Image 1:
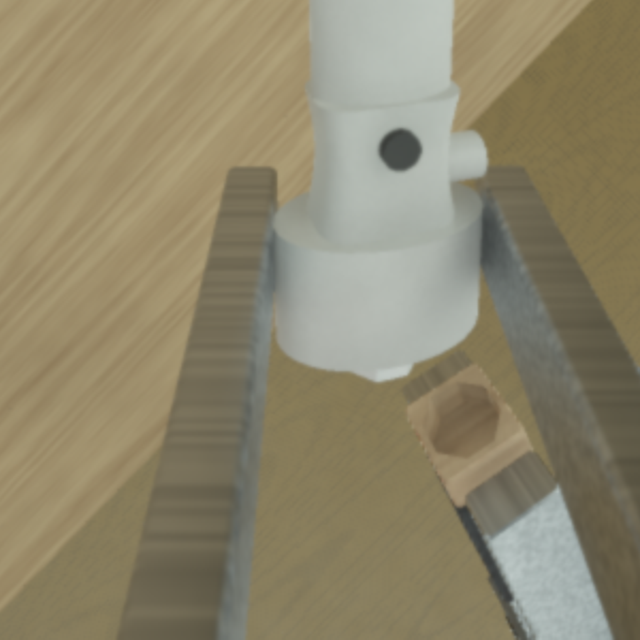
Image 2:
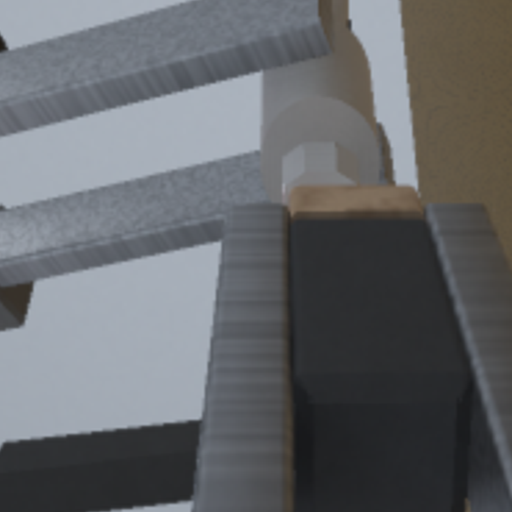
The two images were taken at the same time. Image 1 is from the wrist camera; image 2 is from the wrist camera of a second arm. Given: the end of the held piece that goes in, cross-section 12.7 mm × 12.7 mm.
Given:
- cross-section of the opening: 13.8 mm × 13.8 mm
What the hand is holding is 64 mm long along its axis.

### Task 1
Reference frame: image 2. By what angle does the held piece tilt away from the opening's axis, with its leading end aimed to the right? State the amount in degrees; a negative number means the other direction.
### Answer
-2.6
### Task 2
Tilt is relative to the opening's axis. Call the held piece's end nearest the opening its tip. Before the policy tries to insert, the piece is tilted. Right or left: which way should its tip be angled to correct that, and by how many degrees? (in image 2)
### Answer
Right, 2.6 degrees
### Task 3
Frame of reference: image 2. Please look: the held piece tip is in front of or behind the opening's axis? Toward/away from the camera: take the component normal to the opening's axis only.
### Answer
behind
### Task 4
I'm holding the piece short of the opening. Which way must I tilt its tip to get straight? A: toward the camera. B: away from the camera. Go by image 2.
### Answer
A
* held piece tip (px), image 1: (377, 351)
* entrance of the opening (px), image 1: (461, 418)
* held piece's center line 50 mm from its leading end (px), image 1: (381, 66)
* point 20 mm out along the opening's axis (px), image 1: (425, 344)
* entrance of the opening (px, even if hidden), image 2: (352, 241)
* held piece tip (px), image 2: (321, 195)
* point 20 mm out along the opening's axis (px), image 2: (342, 172)
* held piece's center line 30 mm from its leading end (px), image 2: (315, 69)
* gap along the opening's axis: 27.7 mm
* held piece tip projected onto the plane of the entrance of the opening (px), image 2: (329, 293)
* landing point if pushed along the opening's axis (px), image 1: (431, 456)
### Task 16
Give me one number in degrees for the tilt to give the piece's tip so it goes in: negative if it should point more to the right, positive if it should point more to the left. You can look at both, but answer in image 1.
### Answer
-22.8°
